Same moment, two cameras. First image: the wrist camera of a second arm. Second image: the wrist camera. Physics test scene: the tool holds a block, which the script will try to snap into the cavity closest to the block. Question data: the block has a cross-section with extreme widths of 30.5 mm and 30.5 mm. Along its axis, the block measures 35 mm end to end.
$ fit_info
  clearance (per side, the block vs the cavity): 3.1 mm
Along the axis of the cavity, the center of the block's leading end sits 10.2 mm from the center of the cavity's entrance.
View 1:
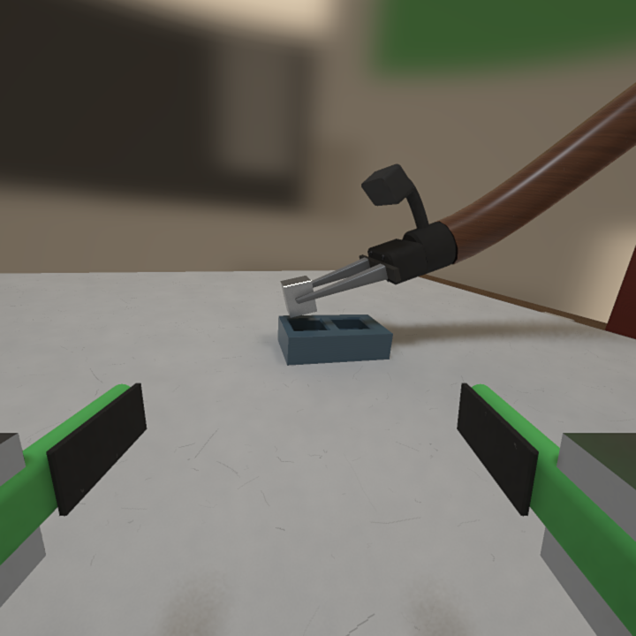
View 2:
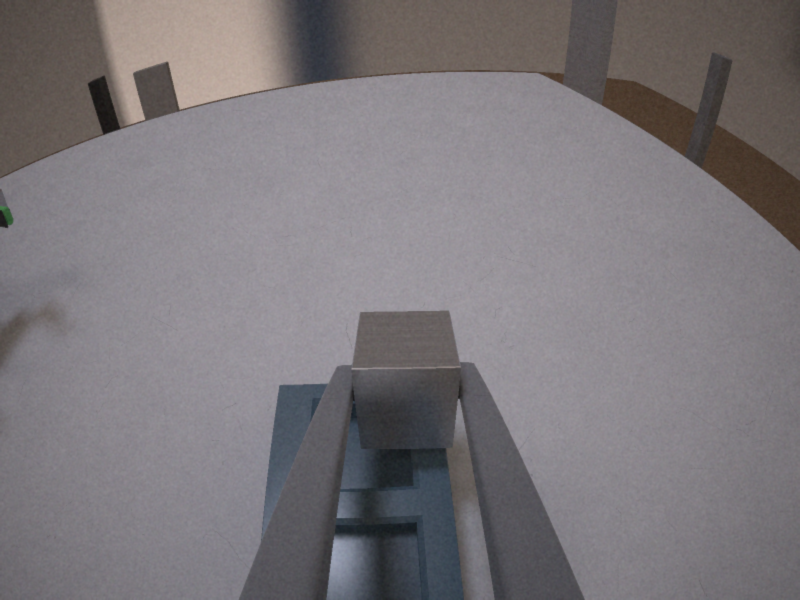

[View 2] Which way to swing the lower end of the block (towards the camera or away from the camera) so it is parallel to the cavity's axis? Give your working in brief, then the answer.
If it were straight, the block would be seen about 30° from end-on
It's seen about 44° from end-on
Its back end leans 44 - 30 = 14° away from the camera, so its lower end points towards the camera
Final answer: away

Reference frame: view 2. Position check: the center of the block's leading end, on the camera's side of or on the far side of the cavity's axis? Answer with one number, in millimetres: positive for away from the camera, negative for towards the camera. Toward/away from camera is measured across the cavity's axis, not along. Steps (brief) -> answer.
View 2: lower end at [406, 417], cavity at [361, 441]
View 1: lower end at [301, 310], cavity at [307, 324]
Let g be the gap along the axis, d the offset away from view 2's camera, and s the offset to the right in view 2
s ≈ 17.2 mm
In view 2 it looks 5.0 mm out along the axis: 0.45 g + 0.88 d - 0.11 s = 5.0
In view 1 it looks 14.7 mm out along the axis: 0.94 g - 0.11 d + 0.32 s = 14.7
Solving: g = 10.1 mm, d = 2.7 mm
Final answer: 2.7

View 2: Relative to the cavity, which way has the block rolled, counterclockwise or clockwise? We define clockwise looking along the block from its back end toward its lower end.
clockwise

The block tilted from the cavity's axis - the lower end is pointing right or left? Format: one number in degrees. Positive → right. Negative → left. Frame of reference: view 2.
-2
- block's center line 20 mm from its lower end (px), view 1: [298, 293]
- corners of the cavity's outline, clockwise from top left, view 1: [288, 318], [319, 318], [328, 329], [294, 330]
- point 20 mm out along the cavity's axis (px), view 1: [309, 306]
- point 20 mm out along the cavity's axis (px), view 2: [355, 415]
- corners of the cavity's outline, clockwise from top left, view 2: [316, 402], [407, 398], [414, 484], [311, 487]
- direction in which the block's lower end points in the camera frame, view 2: [0.01, 0.86, 0.50]
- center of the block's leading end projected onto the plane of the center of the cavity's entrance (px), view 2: [406, 430]
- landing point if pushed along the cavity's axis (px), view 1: [301, 319]

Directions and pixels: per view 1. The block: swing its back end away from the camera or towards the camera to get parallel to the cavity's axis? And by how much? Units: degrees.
2° away
